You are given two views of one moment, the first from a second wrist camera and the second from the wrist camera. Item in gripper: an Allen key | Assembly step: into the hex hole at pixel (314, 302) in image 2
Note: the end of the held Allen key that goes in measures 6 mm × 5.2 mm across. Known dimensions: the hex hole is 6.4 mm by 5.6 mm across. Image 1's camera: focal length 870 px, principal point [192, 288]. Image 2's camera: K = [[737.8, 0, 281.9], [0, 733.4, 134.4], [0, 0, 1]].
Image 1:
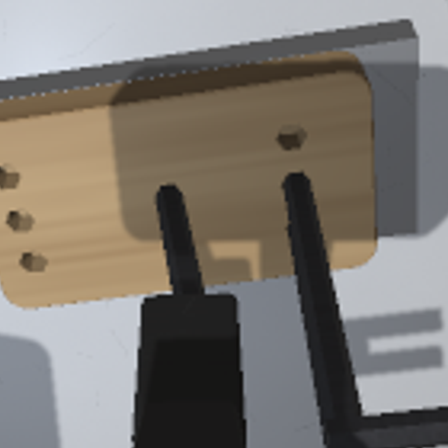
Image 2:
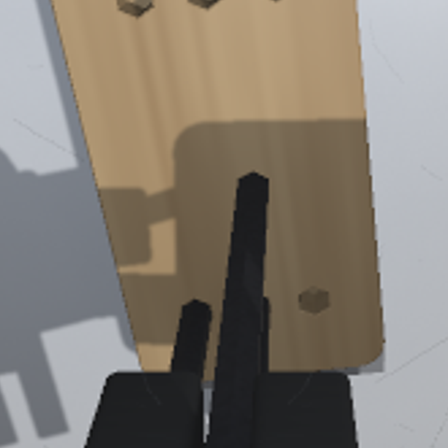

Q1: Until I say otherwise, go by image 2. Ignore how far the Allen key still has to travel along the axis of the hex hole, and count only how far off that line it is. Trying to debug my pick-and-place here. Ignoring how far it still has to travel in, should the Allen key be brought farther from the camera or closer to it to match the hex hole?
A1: Farther
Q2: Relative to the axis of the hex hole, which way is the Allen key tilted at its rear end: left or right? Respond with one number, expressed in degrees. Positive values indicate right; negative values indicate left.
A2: -1
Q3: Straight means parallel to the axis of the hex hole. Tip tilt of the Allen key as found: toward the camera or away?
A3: As found, the tip is tilted 7° toward the camera.
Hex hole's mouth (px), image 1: [292, 138]
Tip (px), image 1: [168, 194]
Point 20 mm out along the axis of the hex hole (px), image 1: [302, 187]
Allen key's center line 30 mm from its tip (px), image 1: [185, 278]
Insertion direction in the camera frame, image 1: [-0.01, -0.61, 0.80]
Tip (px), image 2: [253, 184]
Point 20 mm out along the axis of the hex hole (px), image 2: [318, 374]
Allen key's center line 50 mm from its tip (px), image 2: [232, 427]
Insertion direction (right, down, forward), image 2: [0.00, -0.39, 0.92]
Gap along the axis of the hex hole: 2.6 mm
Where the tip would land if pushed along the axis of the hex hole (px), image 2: [254, 178]
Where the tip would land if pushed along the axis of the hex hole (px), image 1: [168, 187]
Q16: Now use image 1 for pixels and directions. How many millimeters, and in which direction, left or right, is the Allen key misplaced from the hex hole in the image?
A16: 26.9 mm, left
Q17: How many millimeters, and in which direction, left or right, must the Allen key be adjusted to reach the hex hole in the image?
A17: 26.9 mm, right
